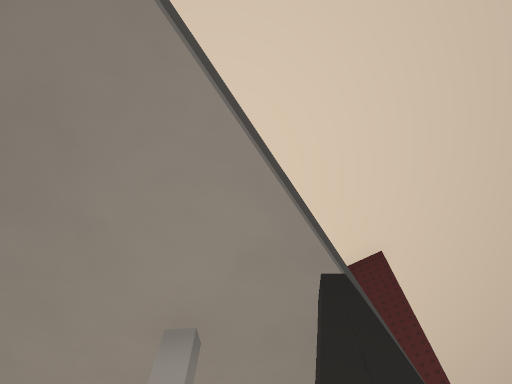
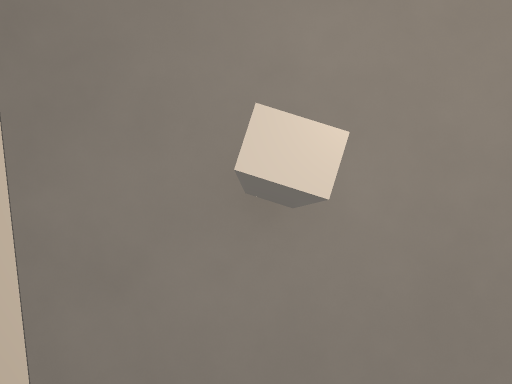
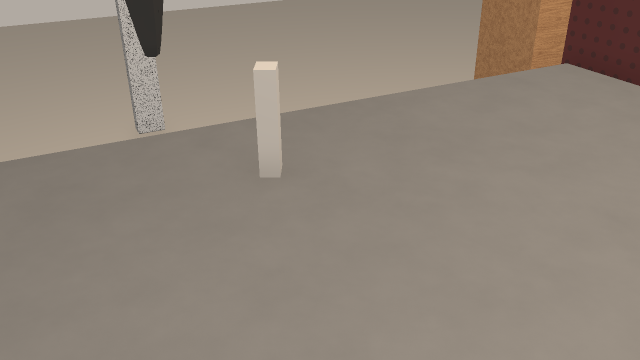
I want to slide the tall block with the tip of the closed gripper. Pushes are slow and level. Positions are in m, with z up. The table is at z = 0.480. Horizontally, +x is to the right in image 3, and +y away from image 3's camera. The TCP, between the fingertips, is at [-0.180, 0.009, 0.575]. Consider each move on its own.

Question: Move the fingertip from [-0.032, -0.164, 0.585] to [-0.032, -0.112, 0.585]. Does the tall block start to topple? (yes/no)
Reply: yes

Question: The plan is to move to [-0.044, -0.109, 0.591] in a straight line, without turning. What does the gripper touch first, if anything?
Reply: The tall block

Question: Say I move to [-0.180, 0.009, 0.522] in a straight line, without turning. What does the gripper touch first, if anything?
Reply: Nothing
